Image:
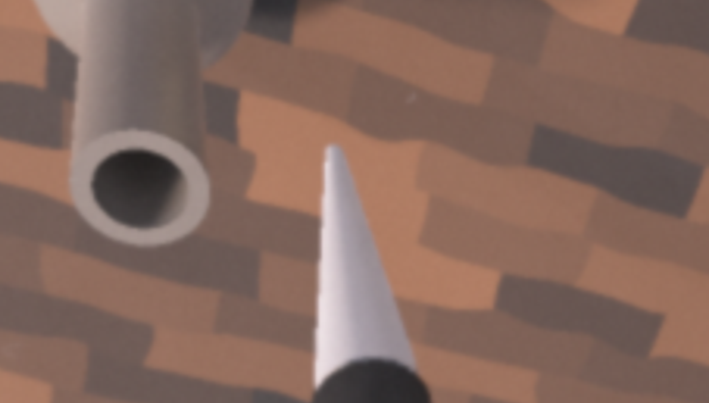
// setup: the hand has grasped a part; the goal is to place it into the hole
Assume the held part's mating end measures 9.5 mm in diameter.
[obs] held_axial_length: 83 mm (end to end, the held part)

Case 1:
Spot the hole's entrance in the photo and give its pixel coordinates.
(141, 189)
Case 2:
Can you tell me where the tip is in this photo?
(334, 152)
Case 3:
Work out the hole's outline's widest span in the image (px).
100 px
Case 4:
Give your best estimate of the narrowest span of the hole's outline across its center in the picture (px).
79 px
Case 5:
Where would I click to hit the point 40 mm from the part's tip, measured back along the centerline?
(367, 381)
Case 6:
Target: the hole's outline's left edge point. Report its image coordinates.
(91, 191)
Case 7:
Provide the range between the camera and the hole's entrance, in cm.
14.1 cm
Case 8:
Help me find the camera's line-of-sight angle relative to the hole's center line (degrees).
32 degrees
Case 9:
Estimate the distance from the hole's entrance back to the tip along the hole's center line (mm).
1.6 mm
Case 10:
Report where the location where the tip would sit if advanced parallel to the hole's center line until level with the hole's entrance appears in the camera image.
(333, 145)
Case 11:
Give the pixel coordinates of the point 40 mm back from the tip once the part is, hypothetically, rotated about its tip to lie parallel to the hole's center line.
(383, 389)
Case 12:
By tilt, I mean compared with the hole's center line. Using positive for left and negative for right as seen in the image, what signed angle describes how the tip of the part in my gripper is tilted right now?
-2°
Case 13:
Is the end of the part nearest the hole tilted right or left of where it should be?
right
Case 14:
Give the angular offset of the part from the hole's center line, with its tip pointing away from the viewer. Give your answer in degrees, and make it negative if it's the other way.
1
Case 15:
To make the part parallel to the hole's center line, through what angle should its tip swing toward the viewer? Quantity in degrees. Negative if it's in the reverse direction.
1
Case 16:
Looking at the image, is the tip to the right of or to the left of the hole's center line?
Right
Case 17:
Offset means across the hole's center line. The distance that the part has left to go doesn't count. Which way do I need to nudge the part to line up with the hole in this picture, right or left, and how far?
Left, 21.1 mm
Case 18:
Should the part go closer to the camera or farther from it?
Farther
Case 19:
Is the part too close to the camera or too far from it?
Too close
